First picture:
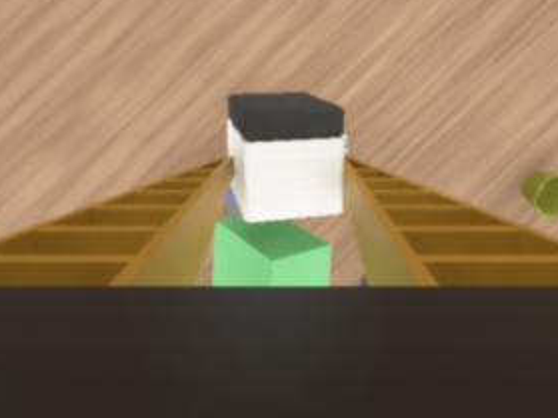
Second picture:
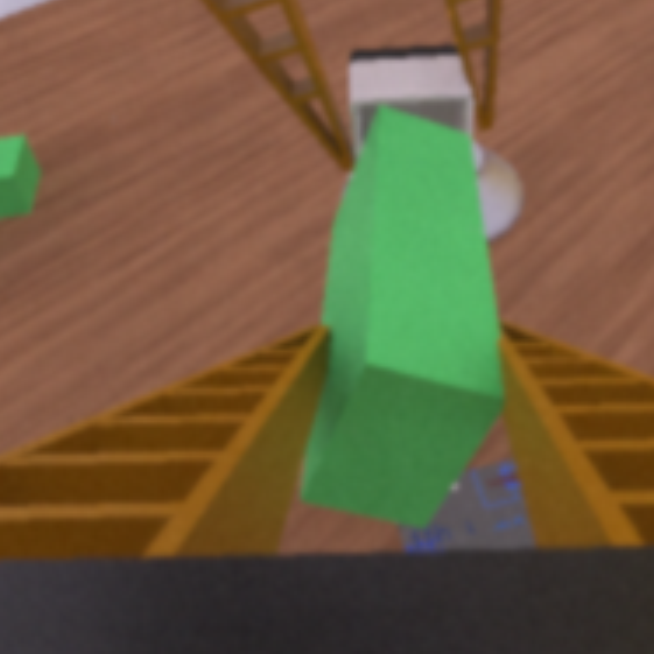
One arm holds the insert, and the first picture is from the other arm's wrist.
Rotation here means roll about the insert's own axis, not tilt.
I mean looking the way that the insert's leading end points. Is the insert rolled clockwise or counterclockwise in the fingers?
Clockwise
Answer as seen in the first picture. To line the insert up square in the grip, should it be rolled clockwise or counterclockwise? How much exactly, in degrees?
22 deg clockwise
